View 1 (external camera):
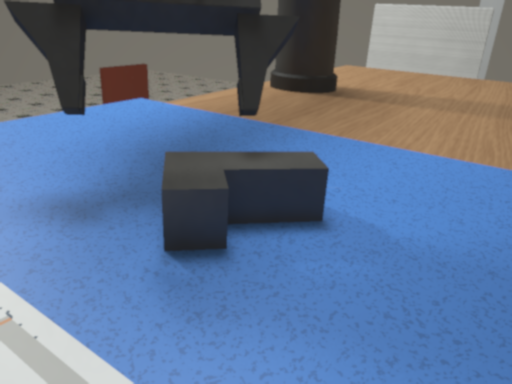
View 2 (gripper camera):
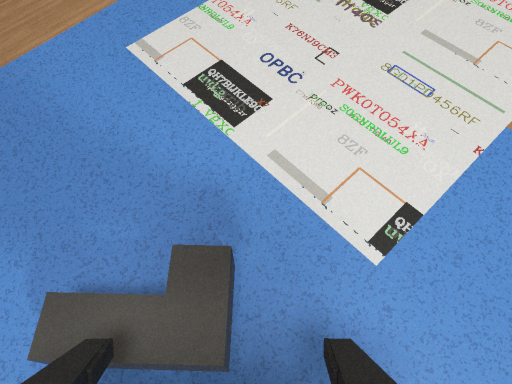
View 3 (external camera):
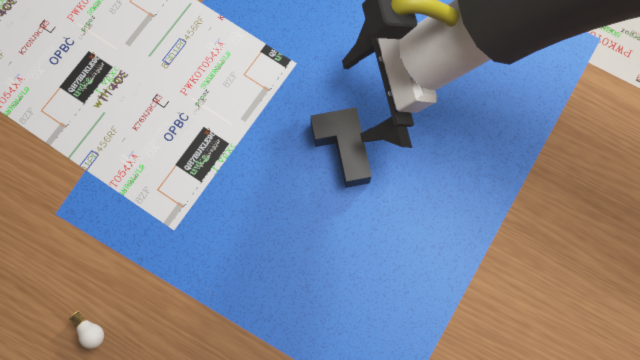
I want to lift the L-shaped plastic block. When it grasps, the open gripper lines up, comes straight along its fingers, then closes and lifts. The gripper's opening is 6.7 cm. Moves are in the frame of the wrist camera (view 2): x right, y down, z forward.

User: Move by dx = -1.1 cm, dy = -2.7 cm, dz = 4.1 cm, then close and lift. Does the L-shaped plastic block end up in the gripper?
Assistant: Yes

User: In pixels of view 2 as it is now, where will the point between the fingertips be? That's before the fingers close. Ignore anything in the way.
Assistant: (201, 245)

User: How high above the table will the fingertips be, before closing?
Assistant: 2.3 cm

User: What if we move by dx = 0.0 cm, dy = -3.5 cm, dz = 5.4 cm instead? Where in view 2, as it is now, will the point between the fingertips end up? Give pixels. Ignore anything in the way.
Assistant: (229, 222)

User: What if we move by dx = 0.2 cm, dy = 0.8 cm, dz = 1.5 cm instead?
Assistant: (227, 350)
